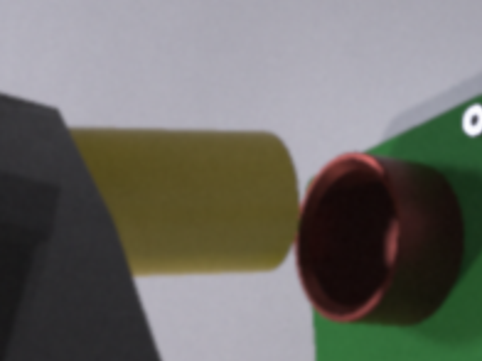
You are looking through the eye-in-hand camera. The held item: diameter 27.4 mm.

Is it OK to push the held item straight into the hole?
Not yet. Tilt the held item's back end 7 degrees toward the top of the picture and 3 degrees to the near side, pivoting on its leading end. Shift the held item 4.8 mm toward the bottom of the picture and 2.0 mm to the near side. Then guide it straight in.
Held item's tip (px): (263, 201)
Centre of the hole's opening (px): (342, 236)
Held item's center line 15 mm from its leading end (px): (192, 202)
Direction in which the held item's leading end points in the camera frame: [0.94, 0.00, 0.35]
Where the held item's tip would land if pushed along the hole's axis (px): (339, 212)
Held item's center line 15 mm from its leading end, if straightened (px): (195, 192)
